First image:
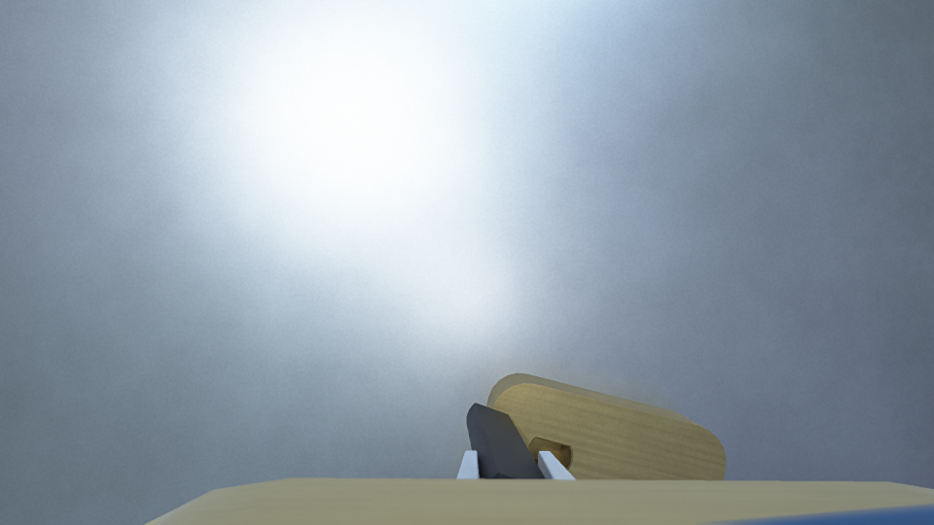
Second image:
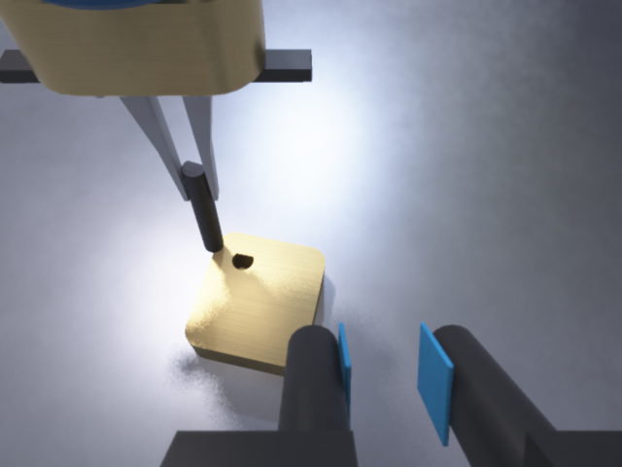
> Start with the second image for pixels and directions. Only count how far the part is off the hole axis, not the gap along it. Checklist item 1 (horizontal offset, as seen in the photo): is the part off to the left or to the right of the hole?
Left

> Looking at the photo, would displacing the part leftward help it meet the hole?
No

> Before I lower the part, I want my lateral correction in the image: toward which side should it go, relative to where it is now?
The right.

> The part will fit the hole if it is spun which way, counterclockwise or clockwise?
counterclockwise

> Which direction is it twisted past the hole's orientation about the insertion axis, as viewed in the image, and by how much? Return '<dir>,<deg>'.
clockwise,6

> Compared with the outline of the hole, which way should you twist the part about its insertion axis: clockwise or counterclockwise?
Twist it counterclockwise.

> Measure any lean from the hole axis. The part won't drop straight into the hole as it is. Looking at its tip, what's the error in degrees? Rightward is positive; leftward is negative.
-2°

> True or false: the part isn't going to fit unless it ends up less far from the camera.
True

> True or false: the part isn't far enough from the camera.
False
